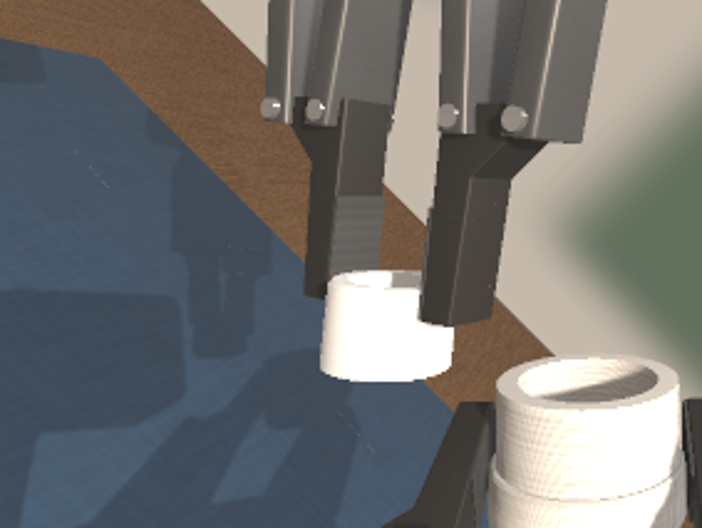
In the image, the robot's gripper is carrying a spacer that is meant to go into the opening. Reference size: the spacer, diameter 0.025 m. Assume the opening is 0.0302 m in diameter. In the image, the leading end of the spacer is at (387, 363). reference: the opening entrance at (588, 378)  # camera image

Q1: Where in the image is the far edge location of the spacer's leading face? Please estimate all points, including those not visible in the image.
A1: (395, 347)
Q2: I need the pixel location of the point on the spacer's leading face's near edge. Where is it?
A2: (377, 382)
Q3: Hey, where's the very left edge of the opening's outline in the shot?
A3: (517, 383)
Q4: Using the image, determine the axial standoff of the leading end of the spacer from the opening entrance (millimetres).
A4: 5.7 mm
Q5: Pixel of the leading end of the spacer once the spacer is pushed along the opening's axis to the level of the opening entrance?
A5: (386, 391)
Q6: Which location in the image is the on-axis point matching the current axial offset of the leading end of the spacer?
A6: (588, 351)
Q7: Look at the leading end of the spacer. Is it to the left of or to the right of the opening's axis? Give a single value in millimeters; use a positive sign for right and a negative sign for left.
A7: -41.2
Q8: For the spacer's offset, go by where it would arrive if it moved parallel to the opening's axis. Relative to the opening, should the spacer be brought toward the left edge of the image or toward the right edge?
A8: It should be brought toward the right edge.
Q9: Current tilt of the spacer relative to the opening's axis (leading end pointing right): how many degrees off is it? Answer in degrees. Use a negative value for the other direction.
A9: -5
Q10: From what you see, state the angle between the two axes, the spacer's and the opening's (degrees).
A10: 5°
